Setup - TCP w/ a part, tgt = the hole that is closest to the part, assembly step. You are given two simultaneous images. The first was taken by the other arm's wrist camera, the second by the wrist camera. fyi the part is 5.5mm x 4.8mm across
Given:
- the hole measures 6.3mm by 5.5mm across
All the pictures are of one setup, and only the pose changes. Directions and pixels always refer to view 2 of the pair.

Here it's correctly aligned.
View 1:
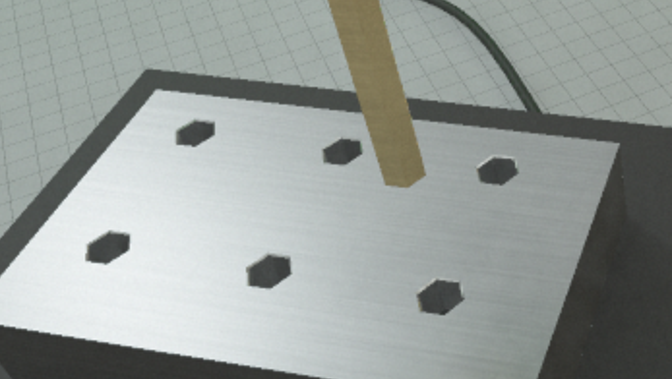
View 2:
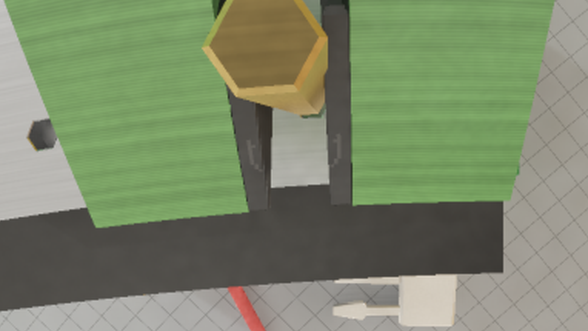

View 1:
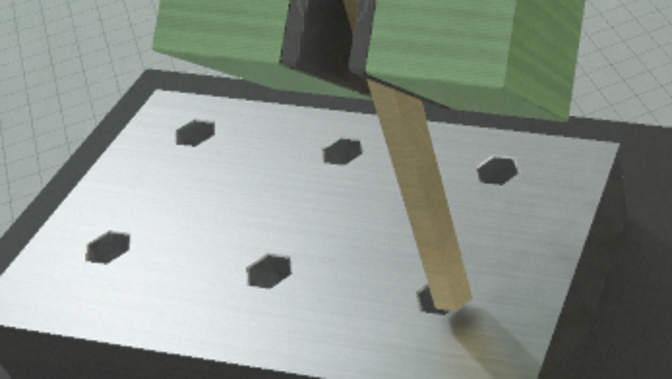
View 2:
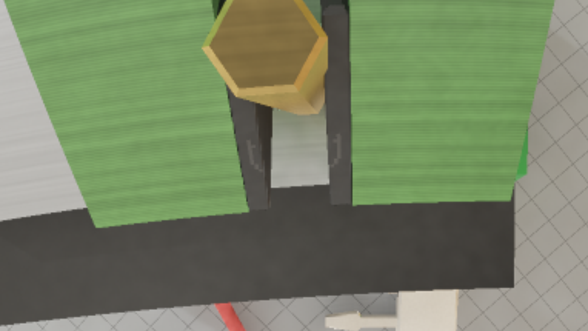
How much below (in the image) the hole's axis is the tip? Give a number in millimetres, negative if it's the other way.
1.5

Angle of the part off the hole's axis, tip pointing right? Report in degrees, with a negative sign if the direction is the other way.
0

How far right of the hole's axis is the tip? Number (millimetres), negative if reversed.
2.9

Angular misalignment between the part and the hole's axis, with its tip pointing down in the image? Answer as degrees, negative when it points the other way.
0

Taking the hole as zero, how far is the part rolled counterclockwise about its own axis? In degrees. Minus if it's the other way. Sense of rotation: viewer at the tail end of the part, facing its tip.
0

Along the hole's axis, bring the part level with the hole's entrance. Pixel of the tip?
[308, 98]

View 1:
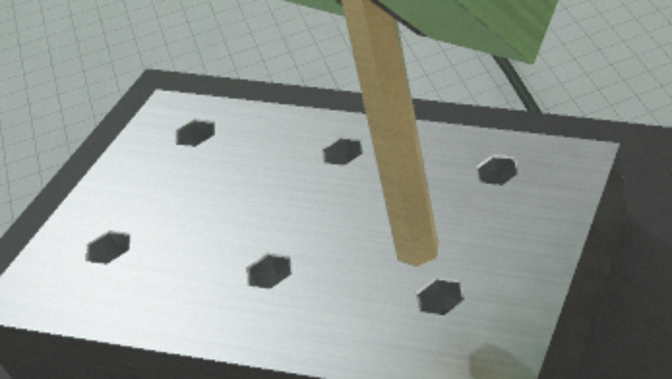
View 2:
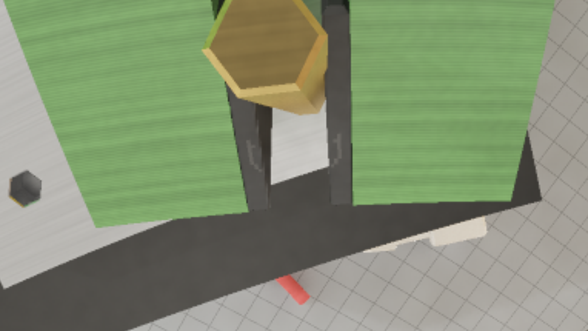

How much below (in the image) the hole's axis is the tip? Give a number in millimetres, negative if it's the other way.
1.9

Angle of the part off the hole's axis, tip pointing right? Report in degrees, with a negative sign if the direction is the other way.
3

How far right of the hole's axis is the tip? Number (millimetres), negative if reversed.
0.5

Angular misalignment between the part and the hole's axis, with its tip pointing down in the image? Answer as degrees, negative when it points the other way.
8

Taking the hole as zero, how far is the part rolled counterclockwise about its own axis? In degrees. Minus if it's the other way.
-12

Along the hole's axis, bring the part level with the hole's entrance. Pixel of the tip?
[306, 92]
